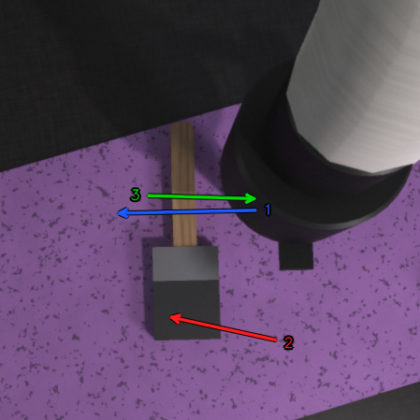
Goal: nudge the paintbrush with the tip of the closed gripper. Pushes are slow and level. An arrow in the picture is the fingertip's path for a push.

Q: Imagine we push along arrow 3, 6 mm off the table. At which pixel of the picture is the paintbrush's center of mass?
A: [184, 252]

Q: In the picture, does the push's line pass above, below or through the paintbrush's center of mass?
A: Above it

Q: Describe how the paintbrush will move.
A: It slides, and turns clockwise by about 45° (seen from above).
